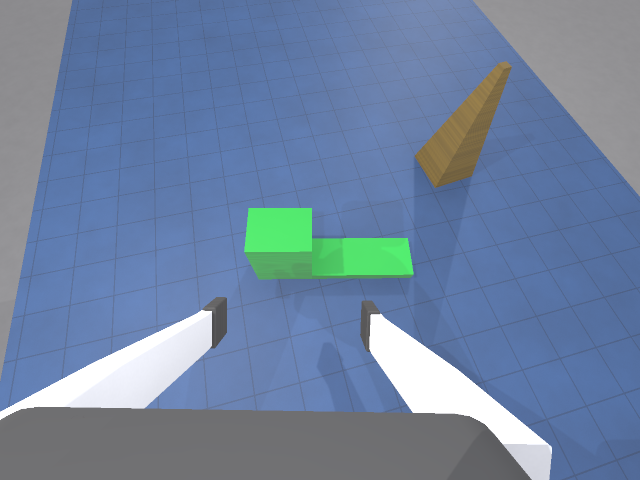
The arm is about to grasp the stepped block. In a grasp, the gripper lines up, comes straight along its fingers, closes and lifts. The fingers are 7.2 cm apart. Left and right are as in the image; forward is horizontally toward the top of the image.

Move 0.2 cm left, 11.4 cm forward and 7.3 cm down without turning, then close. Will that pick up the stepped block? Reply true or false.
false
